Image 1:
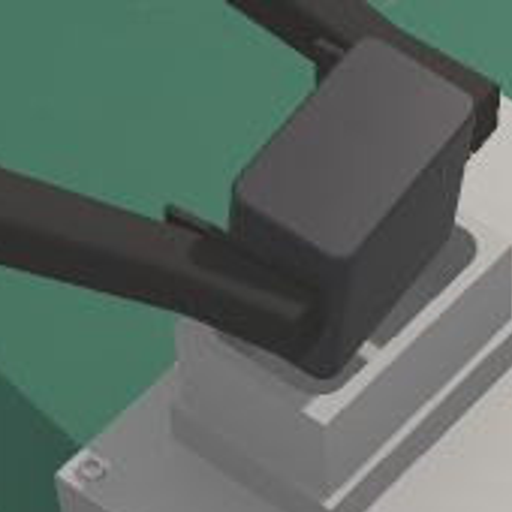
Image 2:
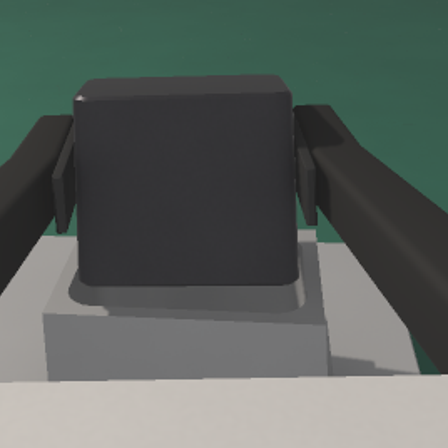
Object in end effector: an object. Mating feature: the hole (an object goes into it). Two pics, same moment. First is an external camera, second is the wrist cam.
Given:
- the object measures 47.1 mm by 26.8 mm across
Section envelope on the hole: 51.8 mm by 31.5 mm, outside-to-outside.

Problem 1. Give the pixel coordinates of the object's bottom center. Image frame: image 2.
(188, 262)

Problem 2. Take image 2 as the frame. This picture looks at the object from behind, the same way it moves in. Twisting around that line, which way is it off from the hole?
Counterclockwise.

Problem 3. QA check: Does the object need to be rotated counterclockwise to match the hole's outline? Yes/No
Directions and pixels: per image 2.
No

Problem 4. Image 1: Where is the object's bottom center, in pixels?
(337, 271)

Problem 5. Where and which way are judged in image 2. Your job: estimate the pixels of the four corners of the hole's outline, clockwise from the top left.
(93, 231), (302, 236), (308, 314), (61, 304)

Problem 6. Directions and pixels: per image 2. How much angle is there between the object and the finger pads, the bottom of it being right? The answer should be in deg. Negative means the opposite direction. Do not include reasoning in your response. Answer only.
-1

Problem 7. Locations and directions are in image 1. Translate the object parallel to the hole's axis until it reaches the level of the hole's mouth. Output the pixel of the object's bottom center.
(338, 280)

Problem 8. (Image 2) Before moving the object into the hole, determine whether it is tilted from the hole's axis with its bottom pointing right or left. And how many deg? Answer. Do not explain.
1° left

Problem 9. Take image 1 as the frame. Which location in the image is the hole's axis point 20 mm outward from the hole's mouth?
(342, 214)

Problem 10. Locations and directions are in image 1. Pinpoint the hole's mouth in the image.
(345, 284)

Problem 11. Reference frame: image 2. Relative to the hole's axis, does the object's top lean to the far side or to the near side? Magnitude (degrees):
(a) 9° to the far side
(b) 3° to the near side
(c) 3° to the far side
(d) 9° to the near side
a

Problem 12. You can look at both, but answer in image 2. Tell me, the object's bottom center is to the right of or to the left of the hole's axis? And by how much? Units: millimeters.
0 mm

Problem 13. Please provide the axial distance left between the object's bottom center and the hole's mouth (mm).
2

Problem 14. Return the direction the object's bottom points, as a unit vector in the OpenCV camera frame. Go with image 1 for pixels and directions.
[-0.16, 0.40, 0.90]

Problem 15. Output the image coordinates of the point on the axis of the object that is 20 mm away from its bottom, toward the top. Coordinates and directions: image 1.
(346, 210)

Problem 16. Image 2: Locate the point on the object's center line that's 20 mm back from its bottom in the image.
(184, 173)

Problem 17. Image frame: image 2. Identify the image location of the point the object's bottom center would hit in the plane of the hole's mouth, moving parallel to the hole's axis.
(188, 272)

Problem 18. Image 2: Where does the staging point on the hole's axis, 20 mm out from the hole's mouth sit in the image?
(184, 185)

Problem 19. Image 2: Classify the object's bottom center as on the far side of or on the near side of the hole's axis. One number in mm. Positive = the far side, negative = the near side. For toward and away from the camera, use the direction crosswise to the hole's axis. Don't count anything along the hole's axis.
-2

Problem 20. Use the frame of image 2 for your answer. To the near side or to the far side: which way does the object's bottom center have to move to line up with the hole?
Far side

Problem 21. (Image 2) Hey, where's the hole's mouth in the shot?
(189, 268)
